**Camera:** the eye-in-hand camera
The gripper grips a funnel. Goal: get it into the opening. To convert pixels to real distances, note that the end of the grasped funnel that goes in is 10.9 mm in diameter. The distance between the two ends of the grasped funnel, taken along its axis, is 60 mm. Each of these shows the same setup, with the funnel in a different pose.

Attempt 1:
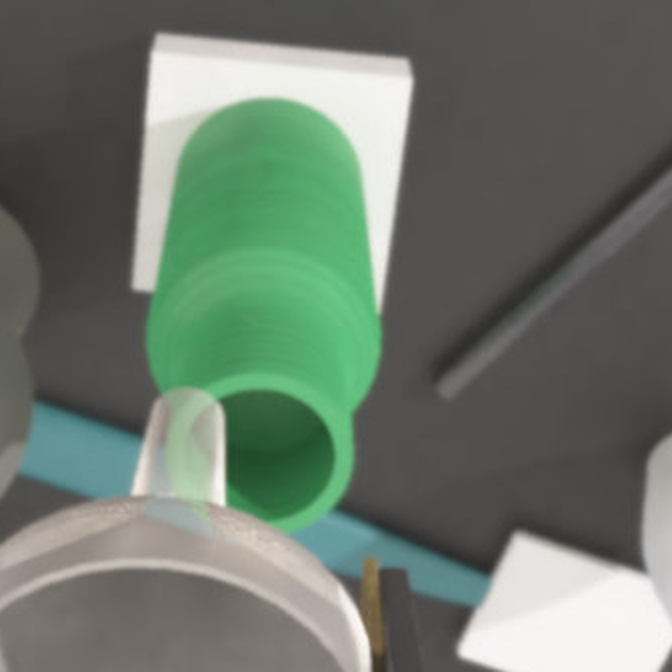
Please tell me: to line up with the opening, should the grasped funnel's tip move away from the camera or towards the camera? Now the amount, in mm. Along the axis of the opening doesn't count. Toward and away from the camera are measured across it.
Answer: away, 8.9 mm
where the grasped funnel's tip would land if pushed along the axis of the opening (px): (191, 389)

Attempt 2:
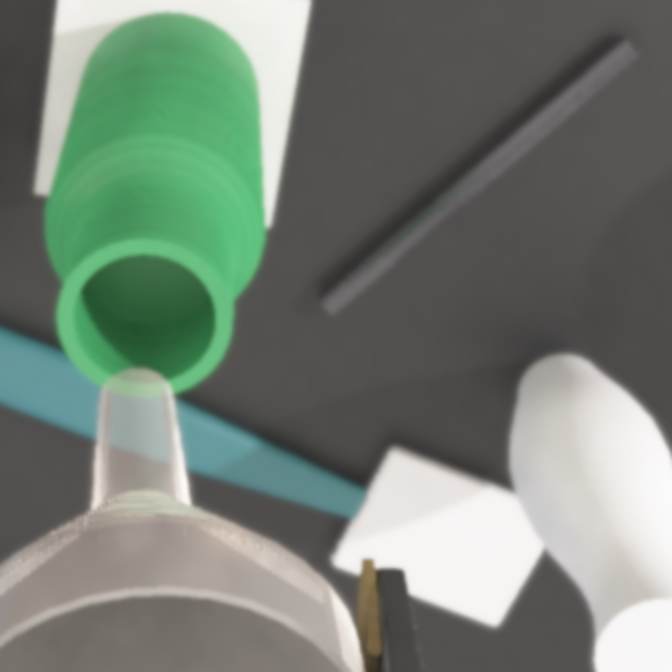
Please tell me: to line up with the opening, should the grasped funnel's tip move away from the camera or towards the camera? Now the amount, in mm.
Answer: away, 2.3 mm
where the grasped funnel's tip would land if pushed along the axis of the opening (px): (147, 304)

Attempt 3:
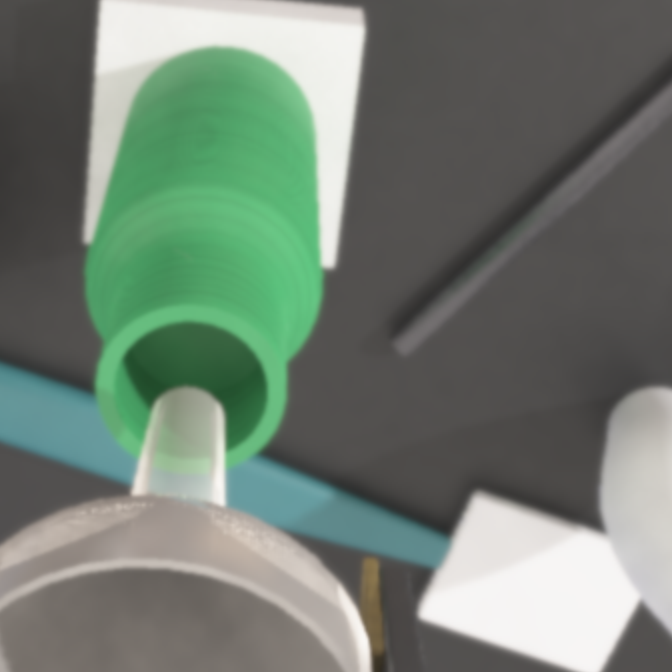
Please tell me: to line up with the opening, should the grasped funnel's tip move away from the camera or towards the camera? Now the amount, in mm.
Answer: 0.0 mm
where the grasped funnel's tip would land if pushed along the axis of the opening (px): (190, 391)

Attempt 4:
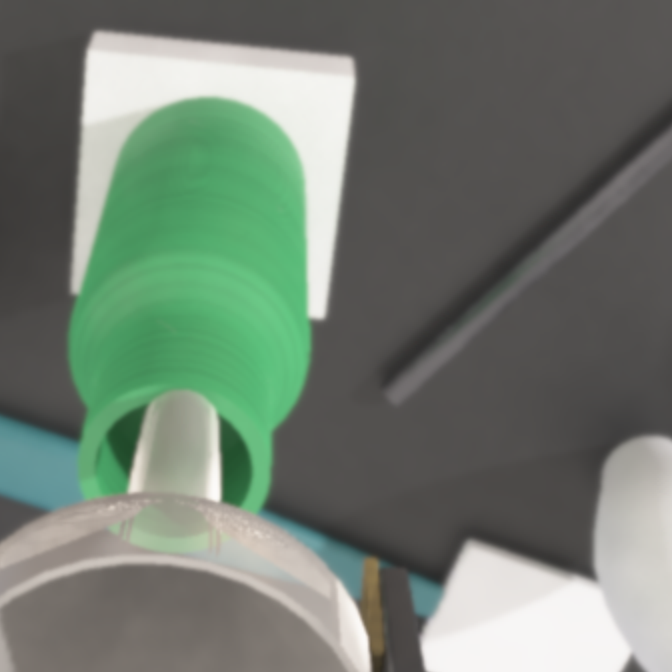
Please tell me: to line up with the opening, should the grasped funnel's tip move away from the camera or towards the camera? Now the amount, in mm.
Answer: away, 7.0 mm
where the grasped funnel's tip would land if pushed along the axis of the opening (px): (181, 420)

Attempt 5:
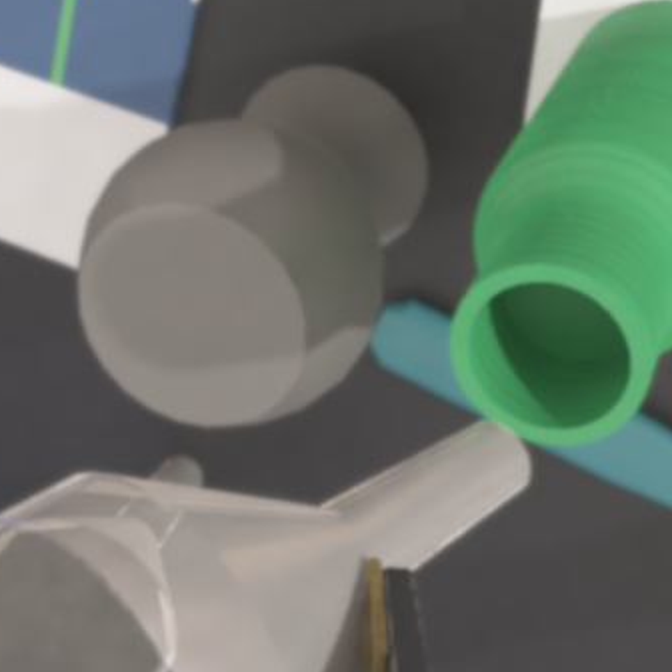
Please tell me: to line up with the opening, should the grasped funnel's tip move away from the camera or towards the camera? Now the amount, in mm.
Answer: towards, 7.9 mm
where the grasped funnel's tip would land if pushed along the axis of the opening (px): (521, 407)

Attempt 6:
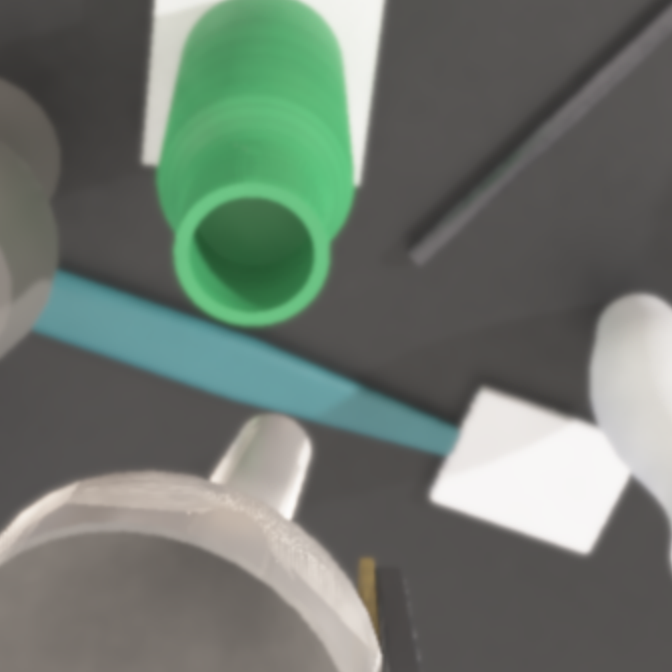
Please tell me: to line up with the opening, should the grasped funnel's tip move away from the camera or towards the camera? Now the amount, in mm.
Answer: towards, 0.1 mm
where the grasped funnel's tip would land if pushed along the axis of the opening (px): (277, 257)

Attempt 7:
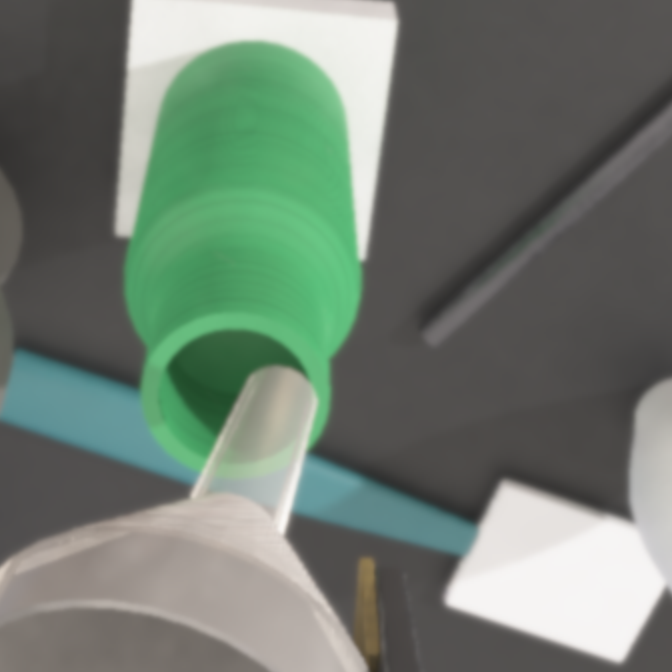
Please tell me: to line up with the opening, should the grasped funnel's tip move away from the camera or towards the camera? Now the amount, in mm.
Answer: away, 5.4 mm
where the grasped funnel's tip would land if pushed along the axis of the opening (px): (281, 361)

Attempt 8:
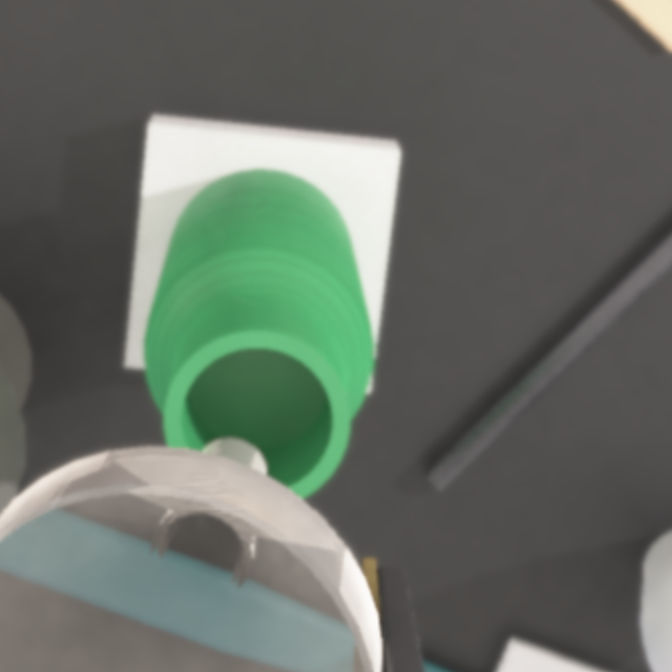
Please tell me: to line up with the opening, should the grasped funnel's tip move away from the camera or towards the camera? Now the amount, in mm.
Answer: towards, 3.5 mm
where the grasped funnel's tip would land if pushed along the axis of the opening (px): (232, 446)
